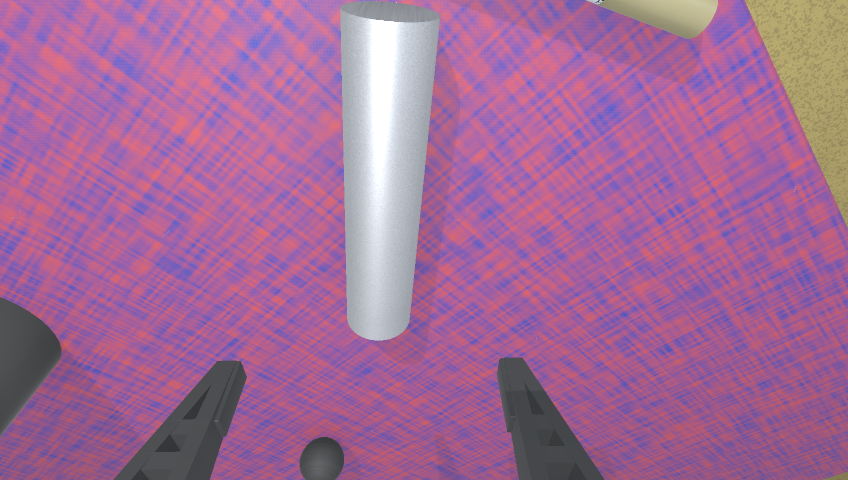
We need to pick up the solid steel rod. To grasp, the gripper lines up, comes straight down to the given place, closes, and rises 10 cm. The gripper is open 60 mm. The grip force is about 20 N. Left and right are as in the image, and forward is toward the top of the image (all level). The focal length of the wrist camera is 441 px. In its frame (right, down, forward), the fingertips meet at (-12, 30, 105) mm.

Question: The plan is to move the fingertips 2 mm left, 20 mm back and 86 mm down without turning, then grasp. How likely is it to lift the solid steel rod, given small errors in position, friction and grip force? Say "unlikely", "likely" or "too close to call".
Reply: unlikely

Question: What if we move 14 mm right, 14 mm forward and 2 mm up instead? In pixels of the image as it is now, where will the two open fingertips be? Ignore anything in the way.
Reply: (292, 332) and (571, 330)

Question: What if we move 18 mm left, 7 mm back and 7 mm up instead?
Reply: (165, 415) and (424, 411)

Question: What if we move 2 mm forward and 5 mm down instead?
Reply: (248, 345) and (495, 342)
